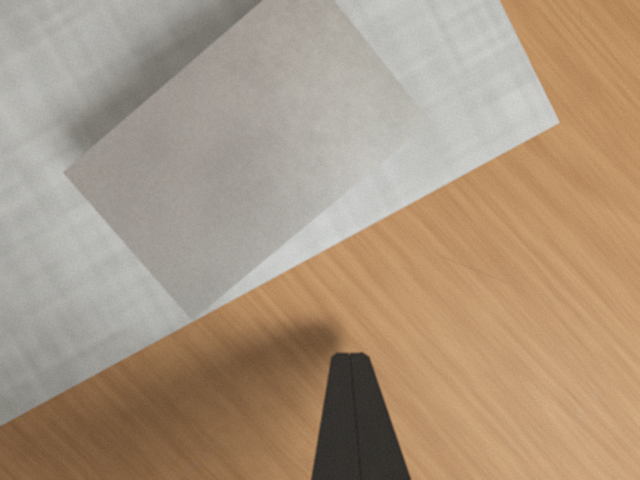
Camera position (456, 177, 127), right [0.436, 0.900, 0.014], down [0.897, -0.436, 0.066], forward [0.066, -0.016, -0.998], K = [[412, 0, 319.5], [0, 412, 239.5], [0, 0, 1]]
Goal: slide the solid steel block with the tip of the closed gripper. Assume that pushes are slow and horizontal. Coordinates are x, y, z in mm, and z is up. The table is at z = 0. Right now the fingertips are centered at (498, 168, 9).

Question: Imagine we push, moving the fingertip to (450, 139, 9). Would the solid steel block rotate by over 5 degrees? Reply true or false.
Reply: true
